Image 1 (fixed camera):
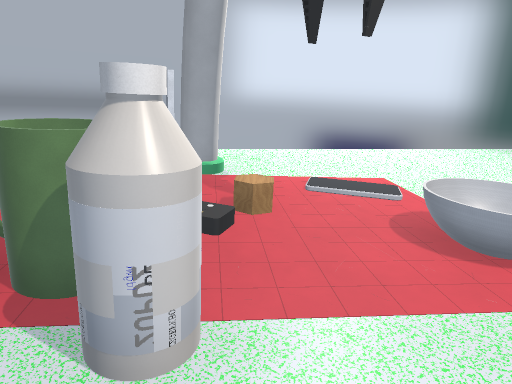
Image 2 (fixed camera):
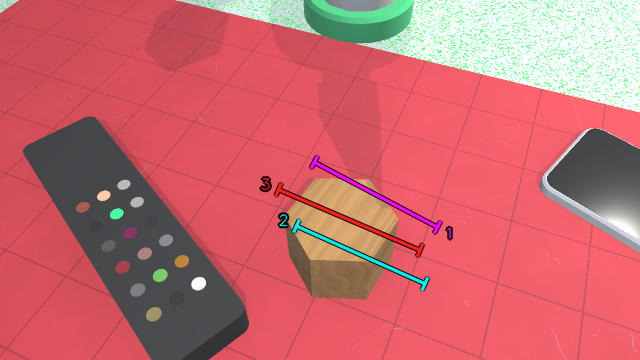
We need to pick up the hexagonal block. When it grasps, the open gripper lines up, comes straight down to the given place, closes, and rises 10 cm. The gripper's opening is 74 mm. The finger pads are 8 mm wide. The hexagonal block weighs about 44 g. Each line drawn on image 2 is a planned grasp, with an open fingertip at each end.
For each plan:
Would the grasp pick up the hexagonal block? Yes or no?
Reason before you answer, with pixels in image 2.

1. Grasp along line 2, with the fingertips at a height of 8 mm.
Open fingertips: (296, 226) and (424, 283)
Way in: clear.
The fingers overlap it by 30 mm from their tips.
Width at the pads: 47 mm
Once gripped, the pads press on it head-on.
Weight: about 44 g
Center of mass: (340, 238), 2 mm horizontally from the middle of where it's gripped
The pads can hold that.
Answer: Yes
